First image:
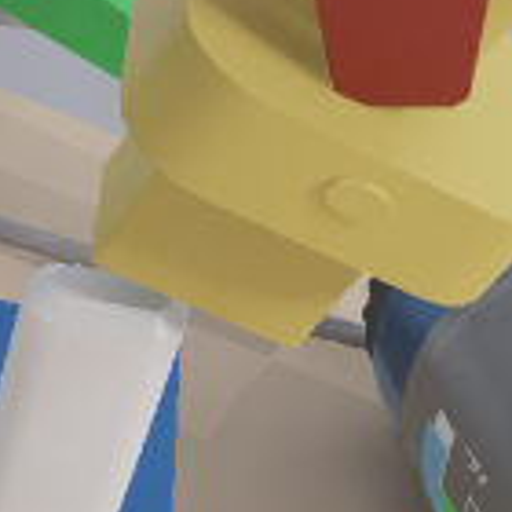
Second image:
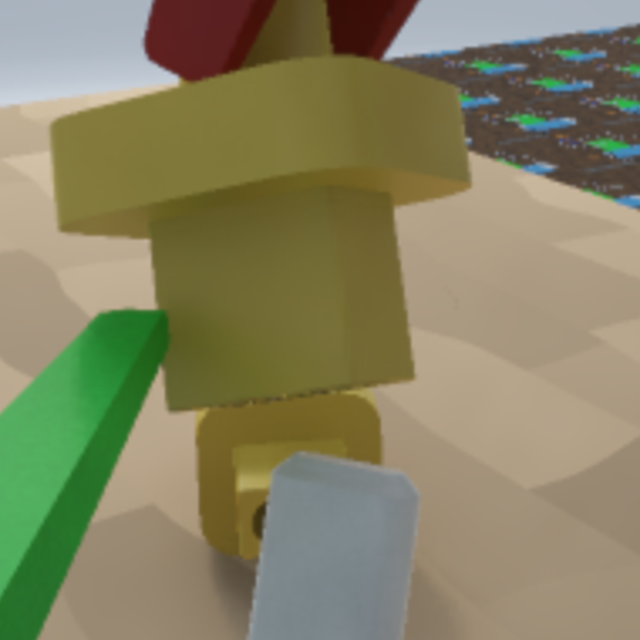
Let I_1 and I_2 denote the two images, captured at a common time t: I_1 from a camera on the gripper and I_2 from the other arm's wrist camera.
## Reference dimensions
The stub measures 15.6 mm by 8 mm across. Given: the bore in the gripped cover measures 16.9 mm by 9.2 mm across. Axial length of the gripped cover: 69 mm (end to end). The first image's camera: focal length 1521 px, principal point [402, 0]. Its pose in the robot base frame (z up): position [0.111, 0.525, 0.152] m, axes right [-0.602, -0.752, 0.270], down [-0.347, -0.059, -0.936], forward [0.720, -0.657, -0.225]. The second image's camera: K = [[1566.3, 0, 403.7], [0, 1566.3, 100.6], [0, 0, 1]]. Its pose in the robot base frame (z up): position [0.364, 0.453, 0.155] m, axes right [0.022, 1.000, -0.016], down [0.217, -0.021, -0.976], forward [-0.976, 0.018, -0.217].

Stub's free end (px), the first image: [112, 287]
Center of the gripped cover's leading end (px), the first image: [198, 256]
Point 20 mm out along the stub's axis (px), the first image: [162, 132]
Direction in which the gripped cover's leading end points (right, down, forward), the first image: [-0.57, 0.70, 0.43]
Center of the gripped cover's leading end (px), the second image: [292, 397]
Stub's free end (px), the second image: [349, 462]
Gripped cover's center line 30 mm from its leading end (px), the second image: [258, 105]
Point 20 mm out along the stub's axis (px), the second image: [377, 259]
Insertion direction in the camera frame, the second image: [-0.14, 0.99, -0.10]
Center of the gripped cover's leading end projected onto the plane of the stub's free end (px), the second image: [284, 450]
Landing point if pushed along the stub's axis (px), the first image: [184, 294]
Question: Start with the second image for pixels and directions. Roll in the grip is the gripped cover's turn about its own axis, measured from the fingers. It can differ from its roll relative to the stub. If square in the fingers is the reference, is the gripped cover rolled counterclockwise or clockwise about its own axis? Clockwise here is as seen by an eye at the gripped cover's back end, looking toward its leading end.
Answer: Counterclockwise
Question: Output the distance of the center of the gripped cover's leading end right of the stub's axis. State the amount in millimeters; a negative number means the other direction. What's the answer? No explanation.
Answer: -6
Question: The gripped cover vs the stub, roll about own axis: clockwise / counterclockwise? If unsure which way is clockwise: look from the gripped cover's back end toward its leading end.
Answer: Clockwise
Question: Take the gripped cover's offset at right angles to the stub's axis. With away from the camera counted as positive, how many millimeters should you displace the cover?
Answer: -3 mm
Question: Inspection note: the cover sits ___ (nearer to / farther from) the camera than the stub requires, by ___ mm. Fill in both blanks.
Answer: Farther from, 3 mm
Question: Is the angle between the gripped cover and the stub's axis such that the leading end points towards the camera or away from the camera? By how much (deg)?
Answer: Towards, 6.4°
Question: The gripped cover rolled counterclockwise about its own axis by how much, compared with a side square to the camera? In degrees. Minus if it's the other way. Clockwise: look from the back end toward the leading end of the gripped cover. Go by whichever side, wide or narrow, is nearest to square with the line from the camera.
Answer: -30.7
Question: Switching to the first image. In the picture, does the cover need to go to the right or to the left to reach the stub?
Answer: It needs to go to the left.
